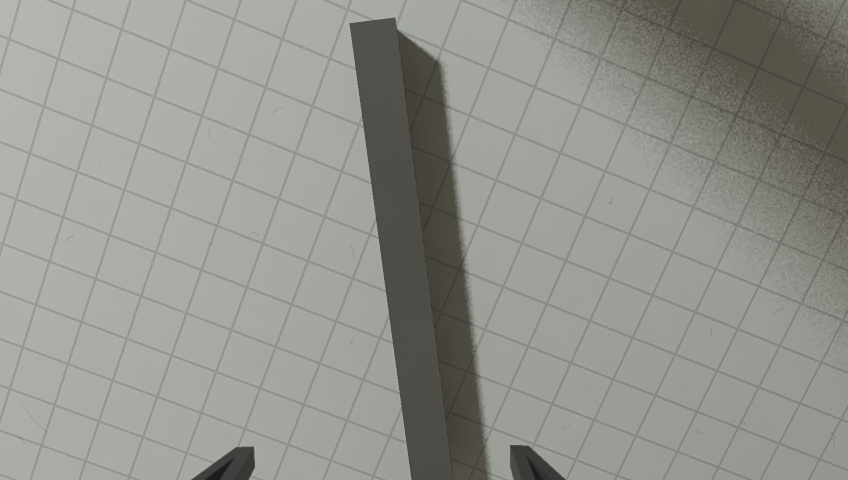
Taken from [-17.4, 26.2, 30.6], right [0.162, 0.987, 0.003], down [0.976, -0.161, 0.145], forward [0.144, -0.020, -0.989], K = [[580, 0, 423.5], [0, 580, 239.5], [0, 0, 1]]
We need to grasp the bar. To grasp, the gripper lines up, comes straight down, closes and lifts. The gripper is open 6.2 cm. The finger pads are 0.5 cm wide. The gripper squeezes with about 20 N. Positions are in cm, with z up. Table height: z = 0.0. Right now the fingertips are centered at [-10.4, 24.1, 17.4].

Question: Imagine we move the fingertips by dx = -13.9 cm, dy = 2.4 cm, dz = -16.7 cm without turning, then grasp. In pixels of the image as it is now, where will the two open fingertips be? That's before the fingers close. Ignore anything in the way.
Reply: [341, 13] and [467, 13]

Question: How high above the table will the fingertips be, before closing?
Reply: 0.8 cm

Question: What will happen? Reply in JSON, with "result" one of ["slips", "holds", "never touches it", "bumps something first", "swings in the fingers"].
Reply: {"result": "never touches it"}

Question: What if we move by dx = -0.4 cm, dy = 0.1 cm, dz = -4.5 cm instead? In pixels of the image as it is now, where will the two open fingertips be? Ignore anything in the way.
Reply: [293, 371] and [488, 370]

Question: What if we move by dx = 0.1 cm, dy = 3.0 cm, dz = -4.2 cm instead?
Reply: [389, 375] and [586, 374]

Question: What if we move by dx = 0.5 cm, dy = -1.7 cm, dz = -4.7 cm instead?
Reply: [249, 403] and [439, 402]
